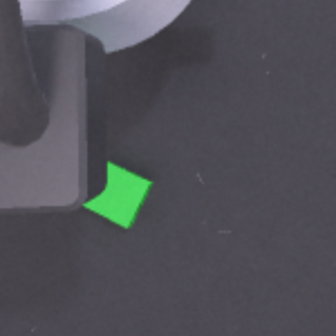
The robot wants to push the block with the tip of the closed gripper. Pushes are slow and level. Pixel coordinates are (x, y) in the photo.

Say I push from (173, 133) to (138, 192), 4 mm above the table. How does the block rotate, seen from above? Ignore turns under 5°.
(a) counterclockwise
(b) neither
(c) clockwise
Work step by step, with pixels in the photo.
In the photo, it goes mostly down.
The center of mass is at (118, 193).
The push's line passes right of the center of mass.
Pushing down, right of the center of mass, turns it clockwise.
Answer: c
